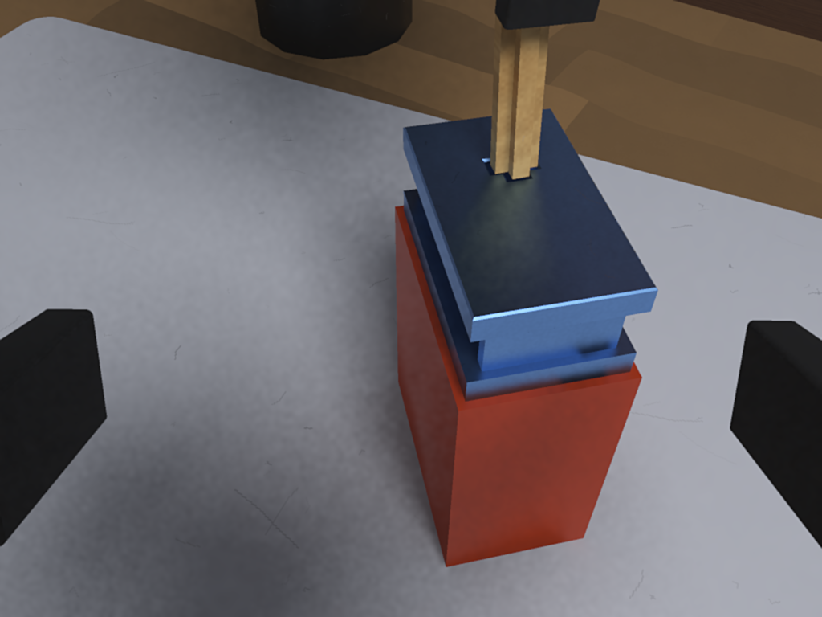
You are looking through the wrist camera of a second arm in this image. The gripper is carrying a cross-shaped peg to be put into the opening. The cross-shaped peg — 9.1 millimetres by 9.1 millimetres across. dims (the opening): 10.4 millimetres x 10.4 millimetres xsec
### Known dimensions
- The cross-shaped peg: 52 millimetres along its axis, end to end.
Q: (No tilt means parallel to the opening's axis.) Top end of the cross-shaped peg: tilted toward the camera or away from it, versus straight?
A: Away

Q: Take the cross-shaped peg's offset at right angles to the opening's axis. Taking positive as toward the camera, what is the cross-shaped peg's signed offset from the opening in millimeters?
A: +1.0 mm

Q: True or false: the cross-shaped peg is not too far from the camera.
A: True

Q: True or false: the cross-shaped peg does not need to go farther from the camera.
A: False

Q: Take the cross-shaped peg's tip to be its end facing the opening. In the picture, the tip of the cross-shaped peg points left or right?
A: right
